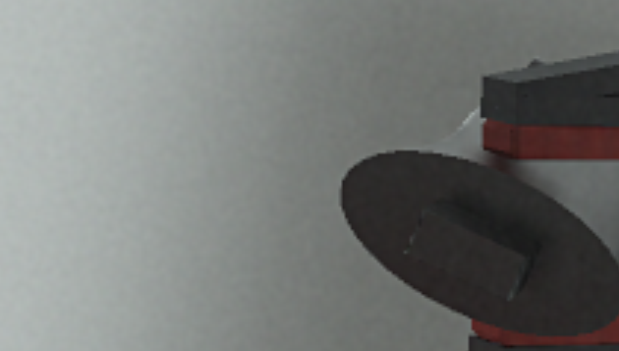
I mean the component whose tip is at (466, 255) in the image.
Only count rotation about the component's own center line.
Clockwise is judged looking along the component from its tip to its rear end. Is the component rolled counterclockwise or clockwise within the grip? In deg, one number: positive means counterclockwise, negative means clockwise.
-20.9
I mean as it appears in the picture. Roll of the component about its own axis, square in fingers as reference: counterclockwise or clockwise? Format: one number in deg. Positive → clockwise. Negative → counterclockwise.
20.9
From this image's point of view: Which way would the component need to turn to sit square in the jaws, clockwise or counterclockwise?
counterclockwise
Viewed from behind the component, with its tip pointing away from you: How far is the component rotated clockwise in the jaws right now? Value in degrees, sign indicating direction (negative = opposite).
-20.9
